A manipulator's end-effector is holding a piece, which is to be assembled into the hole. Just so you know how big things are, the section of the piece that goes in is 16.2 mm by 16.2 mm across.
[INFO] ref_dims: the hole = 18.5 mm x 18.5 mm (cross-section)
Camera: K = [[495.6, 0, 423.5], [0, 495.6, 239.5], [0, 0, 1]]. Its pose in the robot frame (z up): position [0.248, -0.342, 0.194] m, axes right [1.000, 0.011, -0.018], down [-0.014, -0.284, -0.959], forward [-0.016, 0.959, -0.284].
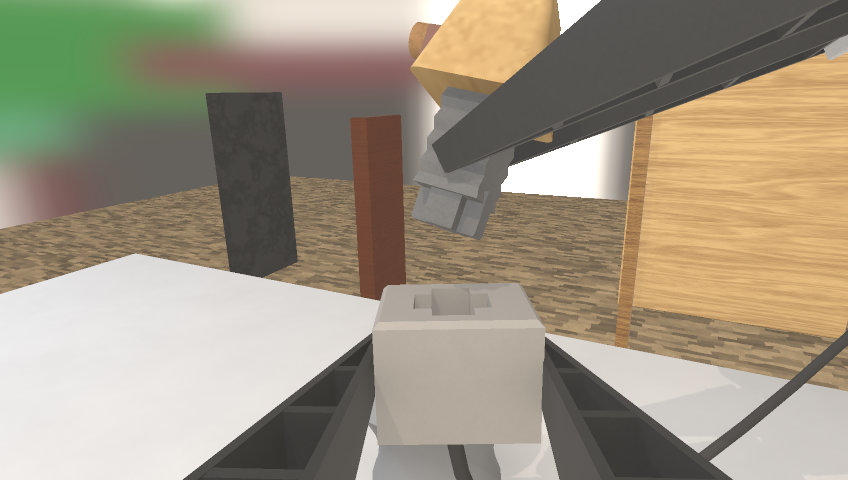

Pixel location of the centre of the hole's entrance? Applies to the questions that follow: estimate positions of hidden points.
[451, 300]
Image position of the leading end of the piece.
[446, 228]
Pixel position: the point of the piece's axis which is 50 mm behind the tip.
[512, 31]
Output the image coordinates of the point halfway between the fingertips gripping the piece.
[462, 162]
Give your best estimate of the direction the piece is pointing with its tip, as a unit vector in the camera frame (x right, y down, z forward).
[-0.32, 0.95, -0.01]
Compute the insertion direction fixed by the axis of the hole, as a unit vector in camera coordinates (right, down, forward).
[0.02, 0.97, 0.23]
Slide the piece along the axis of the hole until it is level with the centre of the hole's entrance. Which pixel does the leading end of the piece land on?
[446, 298]
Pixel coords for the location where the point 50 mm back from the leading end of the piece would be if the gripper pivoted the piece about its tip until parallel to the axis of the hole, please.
[443, 2]
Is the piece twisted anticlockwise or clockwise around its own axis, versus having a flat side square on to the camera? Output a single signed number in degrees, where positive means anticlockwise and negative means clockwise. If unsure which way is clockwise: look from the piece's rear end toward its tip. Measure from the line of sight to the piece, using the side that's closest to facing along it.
-18
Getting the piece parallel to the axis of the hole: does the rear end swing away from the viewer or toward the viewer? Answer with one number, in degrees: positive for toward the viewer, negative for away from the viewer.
15
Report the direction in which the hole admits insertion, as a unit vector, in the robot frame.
[0.00, -0.05, -1.00]
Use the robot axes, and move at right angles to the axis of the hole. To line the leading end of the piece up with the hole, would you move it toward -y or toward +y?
-y
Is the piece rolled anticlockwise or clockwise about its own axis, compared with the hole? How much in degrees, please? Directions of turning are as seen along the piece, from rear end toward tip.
Clockwise, 22°
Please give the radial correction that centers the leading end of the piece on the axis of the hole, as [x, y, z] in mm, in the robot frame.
[1.2, -1.4, 0.1]
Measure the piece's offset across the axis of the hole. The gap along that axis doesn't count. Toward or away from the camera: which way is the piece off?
Away from the camera
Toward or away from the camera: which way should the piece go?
Toward the camera
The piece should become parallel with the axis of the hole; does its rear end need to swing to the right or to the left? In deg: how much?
Left, 19°
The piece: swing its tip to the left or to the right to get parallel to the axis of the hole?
Right
